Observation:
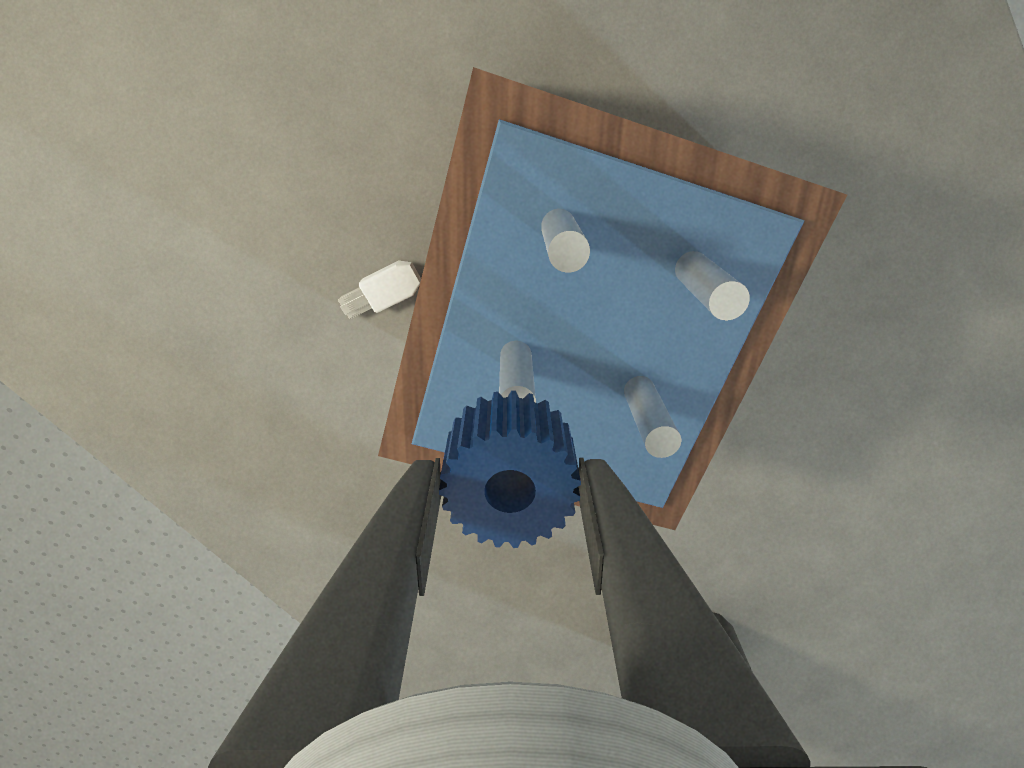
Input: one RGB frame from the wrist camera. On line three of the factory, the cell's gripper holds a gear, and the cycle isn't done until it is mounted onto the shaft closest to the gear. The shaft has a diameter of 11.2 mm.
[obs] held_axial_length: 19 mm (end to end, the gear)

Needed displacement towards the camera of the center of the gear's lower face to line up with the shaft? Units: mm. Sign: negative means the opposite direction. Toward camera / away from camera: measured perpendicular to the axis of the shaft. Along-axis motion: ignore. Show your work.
Leading end at (510, 447), shaft at (517, 402)
Gap along the axis ≈ 28.2 mm
Pushed straight on, it lands at (509, 398)
Its miss has a component of 4.3 px towards the camera
Scale that way ≈ 3.02 px/mm
Offset = 4.3 / 3.02 = 1.4 mm
Answer: -1.4

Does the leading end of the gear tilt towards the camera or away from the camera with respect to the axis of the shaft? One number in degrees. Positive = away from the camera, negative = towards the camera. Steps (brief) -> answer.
If it were straight, the gear would be seen about 31° from end-on
It's seen about 31° from end-on
Its back end leans 31 - 31 = 0°
Answer: 0

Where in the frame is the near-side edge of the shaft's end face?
(517, 386)

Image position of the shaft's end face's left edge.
(498, 403)

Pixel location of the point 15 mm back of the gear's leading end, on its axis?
(510, 480)

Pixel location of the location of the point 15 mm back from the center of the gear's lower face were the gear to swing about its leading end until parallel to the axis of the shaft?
(510, 480)

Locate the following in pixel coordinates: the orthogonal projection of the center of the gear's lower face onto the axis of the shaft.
(518, 452)

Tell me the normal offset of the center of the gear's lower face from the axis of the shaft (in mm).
2.6 mm
